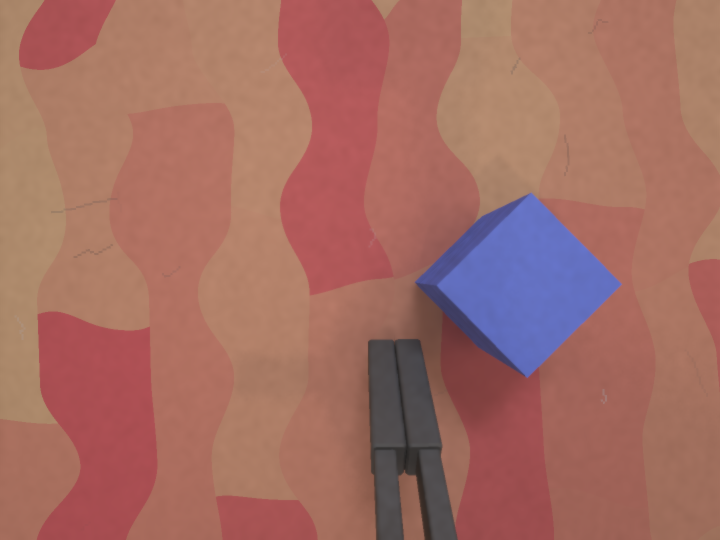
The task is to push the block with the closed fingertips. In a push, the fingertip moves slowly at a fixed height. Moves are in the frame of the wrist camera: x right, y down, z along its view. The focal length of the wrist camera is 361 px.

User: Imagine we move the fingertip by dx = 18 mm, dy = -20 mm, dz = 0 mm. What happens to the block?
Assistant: It slides, and turns clockwise by about 15° (seen from above).

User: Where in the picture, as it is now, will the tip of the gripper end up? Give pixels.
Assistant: (451, 288)

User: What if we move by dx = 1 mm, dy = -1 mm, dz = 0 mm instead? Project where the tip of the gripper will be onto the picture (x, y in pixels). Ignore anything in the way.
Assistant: (397, 351)
